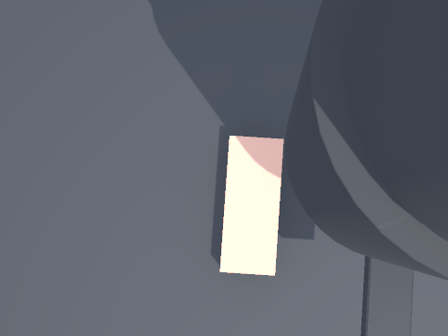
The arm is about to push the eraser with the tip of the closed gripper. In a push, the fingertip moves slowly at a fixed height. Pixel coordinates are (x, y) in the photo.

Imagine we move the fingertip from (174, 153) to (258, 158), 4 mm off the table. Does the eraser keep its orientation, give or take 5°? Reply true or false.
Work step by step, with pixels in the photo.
In the photo, it goes mostly right.
The center of mass is at (252, 205).
The push's line passes above the center of mass.
Pushing right, above the center of mass, turns it clockwise.
Answer: false
